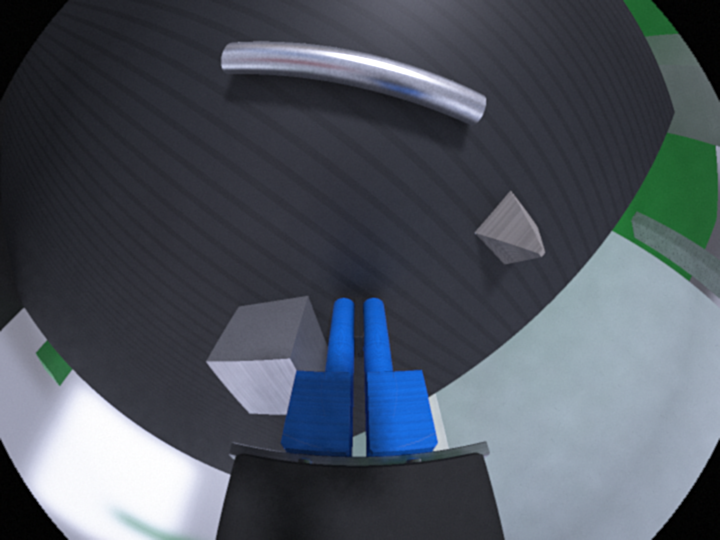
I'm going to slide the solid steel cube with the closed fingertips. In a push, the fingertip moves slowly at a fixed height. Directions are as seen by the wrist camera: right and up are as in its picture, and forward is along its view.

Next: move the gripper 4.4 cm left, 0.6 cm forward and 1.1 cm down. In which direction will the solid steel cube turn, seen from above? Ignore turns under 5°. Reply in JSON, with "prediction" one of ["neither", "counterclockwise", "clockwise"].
{"prediction": "counterclockwise"}

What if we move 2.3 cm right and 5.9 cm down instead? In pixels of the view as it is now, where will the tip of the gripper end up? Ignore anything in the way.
[392, 392]

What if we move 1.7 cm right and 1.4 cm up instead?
[386, 286]

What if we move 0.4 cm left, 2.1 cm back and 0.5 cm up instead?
[350, 304]
